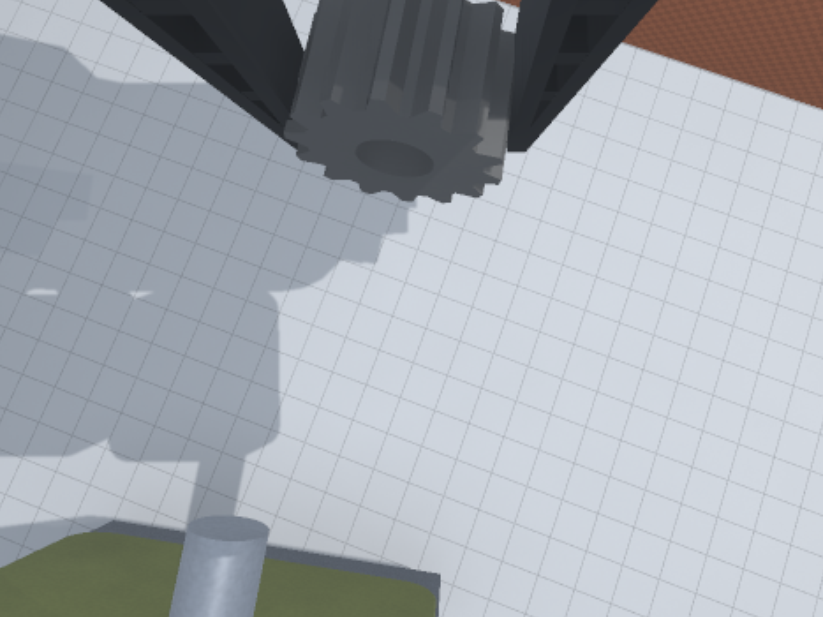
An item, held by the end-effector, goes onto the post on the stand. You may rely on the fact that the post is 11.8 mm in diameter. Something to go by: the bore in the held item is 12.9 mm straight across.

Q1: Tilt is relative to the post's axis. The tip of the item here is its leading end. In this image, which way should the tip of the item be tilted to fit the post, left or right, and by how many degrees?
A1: Right, 2 degrees
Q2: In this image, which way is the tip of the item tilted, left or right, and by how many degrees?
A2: Left, 2 degrees
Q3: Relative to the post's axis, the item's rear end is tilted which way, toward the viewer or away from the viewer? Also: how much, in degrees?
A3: 8 deg away
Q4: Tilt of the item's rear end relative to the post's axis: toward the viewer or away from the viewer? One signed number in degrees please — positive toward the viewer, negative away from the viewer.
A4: -8
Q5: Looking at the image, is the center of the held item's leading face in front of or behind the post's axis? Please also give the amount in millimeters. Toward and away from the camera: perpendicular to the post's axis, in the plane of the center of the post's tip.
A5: 6 mm in front
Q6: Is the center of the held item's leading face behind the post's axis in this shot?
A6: no
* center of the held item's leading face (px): (394, 159)
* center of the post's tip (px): (229, 527)
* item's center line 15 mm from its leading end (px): (410, 79)
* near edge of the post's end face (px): (223, 540)
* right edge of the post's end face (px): (269, 531)
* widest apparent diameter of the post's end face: 81 px
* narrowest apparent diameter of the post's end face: 25 px
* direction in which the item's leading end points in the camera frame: [-0.15, 0.95, -0.28]
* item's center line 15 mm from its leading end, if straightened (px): (409, 73)
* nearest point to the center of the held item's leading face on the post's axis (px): (304, 151)
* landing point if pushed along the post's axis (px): (326, 550)
